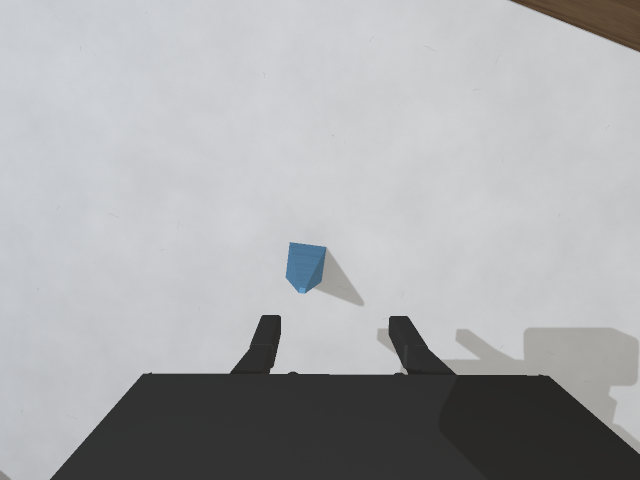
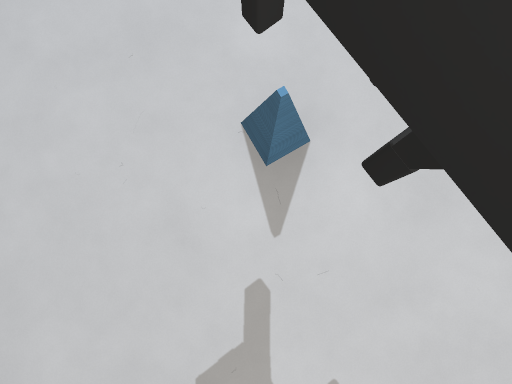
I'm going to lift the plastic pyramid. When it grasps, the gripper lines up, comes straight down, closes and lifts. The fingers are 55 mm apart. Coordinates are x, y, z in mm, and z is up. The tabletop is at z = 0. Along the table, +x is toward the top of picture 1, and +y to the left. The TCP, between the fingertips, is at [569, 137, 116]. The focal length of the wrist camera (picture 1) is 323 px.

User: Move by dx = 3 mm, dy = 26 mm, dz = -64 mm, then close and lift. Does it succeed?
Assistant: Yes.
